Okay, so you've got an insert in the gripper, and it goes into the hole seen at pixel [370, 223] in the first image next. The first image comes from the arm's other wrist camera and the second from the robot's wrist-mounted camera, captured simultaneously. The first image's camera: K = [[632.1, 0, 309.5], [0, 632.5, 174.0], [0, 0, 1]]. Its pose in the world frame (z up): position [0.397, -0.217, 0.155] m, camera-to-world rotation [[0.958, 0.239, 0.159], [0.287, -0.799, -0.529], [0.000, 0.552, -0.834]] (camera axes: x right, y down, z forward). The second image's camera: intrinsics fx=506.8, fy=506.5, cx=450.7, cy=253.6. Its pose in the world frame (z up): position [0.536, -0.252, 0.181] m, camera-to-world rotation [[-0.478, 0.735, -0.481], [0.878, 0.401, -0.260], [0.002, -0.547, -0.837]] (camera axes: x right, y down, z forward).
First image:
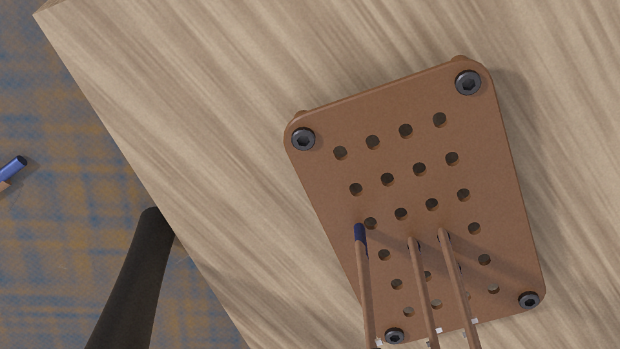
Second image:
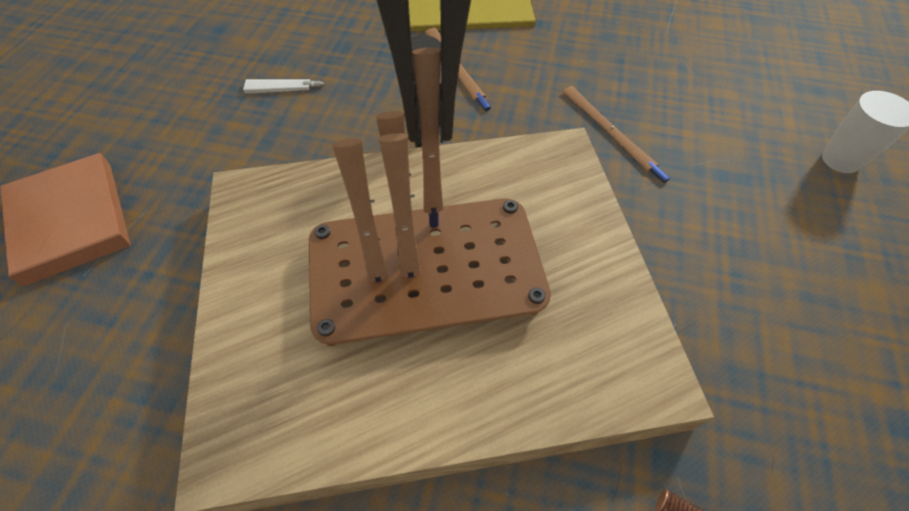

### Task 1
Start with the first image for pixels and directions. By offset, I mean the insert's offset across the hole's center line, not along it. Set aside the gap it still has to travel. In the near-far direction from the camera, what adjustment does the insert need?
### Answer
Move it nearer the camera.
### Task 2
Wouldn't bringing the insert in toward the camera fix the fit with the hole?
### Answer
Yes
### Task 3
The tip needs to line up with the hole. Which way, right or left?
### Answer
Right
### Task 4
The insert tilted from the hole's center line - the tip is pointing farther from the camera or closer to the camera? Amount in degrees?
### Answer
0 deg
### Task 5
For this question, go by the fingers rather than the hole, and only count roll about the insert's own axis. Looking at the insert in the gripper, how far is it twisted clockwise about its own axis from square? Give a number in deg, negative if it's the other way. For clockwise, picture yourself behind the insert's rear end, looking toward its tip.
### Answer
-6
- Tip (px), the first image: (359, 227)
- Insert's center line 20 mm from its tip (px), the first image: (364, 280)
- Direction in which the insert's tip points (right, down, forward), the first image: [0.00, -0.55, 0.83]
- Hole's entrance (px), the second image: (435, 232)
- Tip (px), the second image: (434, 225)
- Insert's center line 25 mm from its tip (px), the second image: (432, 181)
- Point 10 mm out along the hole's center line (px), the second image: (434, 216)
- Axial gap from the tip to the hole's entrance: 0.3 mm
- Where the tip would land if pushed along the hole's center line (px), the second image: (434, 225)
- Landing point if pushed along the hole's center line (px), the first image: (359, 227)
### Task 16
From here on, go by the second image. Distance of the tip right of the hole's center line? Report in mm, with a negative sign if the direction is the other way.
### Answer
-0.4
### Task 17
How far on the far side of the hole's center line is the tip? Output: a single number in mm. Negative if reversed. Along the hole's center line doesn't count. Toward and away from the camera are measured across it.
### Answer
3.2
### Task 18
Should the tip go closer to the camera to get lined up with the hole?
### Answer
Yes
